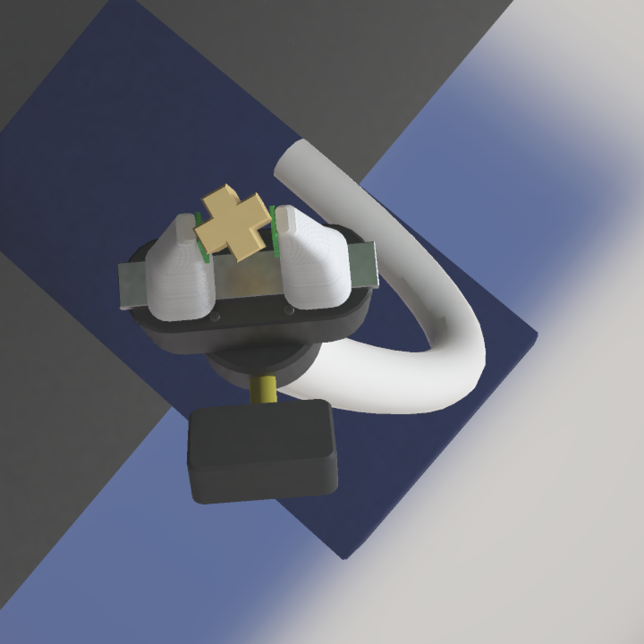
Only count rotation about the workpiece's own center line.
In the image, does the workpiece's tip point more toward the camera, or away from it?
Toward
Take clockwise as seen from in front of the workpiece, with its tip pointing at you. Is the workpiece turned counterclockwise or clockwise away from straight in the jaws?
Counterclockwise
